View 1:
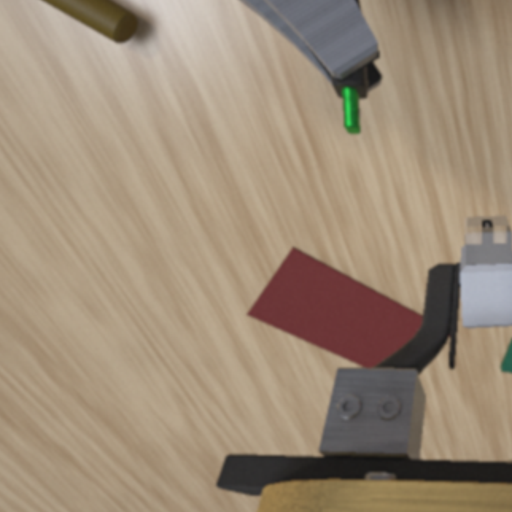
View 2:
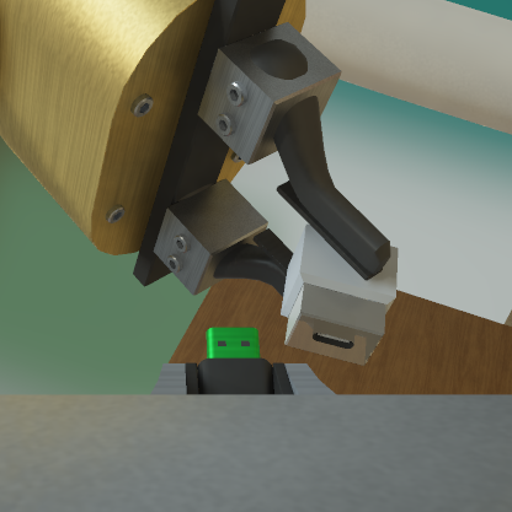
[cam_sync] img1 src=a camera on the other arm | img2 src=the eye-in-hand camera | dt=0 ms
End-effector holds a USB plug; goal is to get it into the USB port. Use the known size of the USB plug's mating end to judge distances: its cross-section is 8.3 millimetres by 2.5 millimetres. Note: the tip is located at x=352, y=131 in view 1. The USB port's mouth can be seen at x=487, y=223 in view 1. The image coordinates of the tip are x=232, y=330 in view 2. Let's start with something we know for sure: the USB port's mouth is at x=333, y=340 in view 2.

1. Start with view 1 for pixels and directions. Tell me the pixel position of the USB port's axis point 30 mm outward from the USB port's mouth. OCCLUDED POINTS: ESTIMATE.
x=483, y=100
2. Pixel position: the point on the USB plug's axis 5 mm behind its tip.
x=351, y=103
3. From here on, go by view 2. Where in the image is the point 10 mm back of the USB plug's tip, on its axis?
x=234, y=383
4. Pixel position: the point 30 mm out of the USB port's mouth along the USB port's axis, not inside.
x=320, y=469
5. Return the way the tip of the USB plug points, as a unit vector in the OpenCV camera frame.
[0.00, -0.81, 0.58]
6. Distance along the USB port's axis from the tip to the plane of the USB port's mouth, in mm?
24 mm
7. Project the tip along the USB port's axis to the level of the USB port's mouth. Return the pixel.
x=252, y=224
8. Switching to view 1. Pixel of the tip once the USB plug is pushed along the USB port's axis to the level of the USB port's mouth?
x=366, y=256
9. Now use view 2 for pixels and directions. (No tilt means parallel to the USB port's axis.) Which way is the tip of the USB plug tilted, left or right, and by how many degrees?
Left, 11 degrees
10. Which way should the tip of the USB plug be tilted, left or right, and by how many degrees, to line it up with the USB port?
Right, 11 degrees
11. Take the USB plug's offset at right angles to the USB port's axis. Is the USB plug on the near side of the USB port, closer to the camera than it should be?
Yes
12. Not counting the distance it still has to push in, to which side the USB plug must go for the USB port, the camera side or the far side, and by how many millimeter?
To the far side, 29 mm.
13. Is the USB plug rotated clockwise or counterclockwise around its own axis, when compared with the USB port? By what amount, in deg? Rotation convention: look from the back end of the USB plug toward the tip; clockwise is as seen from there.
counterclockwise, 9°
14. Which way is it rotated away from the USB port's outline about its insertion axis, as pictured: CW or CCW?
CCW
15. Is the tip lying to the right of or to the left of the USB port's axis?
left
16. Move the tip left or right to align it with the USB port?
right
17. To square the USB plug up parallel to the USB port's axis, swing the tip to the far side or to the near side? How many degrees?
far side, 3°
